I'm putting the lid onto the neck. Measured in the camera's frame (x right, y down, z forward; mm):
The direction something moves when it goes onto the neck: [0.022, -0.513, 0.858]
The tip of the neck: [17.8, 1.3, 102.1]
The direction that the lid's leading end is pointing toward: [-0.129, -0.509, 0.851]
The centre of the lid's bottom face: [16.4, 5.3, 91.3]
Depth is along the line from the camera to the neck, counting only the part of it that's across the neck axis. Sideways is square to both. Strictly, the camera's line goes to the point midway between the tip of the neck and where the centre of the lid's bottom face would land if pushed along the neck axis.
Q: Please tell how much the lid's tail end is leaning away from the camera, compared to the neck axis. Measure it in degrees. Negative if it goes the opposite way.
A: 2
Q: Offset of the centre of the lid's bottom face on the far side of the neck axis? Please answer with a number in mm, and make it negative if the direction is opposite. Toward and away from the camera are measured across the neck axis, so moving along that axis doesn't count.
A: -2
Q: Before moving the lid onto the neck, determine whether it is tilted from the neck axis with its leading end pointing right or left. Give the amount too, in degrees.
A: left, 8 degrees
